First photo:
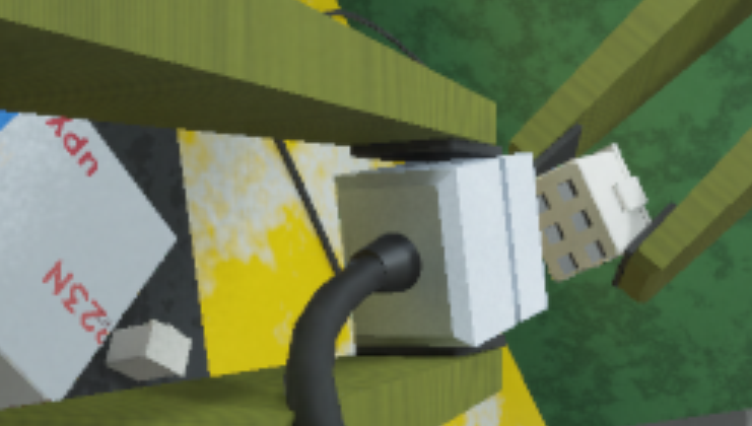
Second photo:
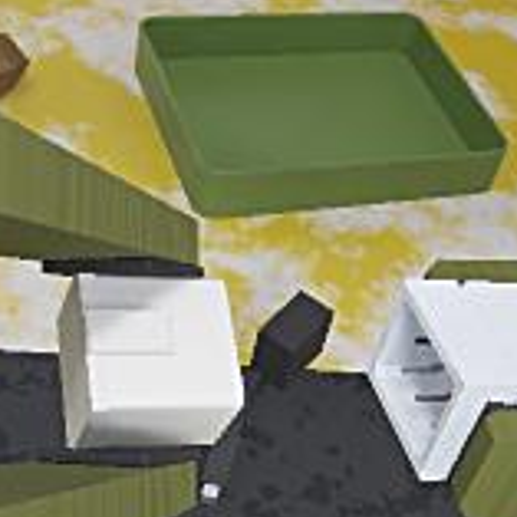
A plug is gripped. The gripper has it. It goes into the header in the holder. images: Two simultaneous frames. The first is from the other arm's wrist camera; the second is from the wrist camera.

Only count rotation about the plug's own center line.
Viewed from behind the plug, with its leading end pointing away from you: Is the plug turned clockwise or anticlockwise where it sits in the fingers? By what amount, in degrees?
27° anticlockwise
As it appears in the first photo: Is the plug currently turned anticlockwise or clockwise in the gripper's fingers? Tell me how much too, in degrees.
27° clockwise
